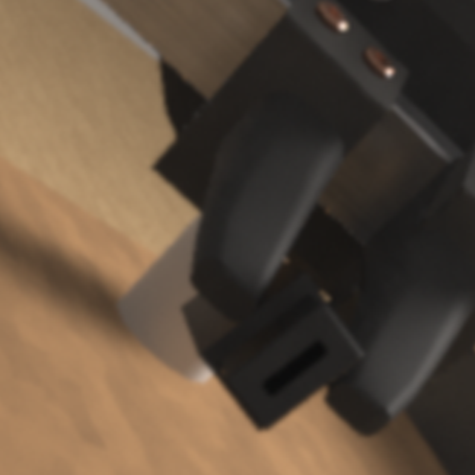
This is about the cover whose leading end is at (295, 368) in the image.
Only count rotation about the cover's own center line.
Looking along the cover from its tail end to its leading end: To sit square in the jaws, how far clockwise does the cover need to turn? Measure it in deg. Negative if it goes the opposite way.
11
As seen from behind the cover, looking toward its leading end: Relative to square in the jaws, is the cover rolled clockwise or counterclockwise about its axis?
Counterclockwise
